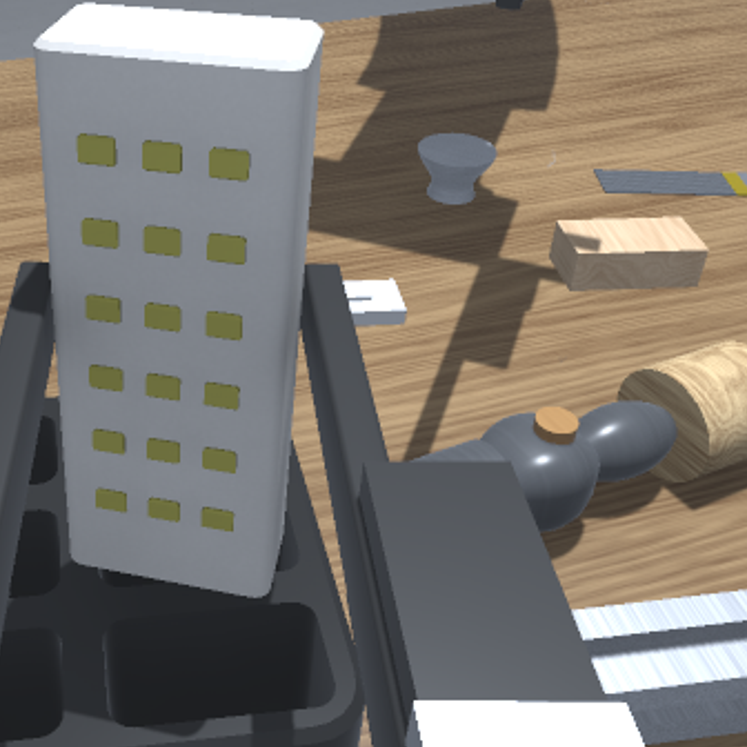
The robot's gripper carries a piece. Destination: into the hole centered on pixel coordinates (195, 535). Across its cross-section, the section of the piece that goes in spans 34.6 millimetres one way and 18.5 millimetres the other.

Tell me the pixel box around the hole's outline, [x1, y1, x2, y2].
[94, 487, 304, 589]
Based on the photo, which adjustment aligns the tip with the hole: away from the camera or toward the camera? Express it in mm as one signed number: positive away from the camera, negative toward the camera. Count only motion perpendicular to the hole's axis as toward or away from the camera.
12.2
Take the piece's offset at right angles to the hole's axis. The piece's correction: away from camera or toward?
Away from the camera.
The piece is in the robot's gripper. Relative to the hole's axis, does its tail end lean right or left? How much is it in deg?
1 degree right
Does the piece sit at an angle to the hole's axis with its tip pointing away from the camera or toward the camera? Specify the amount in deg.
3 degrees toward
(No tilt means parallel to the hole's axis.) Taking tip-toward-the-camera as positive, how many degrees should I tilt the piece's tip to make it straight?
-3 degrees
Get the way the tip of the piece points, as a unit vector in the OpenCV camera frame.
[0.00, 0.84, 0.54]
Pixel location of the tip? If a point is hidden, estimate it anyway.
[178, 545]
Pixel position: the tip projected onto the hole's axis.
[195, 494]
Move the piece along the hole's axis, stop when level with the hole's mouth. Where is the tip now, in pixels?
[179, 586]
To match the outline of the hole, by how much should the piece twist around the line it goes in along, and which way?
Anticlockwise, 21°.
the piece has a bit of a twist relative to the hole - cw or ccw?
cw
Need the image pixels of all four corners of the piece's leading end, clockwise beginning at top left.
[103, 497], [279, 529], [262, 599], [73, 562]
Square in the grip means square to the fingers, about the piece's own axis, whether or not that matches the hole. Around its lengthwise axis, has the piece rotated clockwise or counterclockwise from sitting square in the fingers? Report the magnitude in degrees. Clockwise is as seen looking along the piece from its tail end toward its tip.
14 degrees clockwise
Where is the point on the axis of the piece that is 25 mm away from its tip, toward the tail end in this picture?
[179, 433]
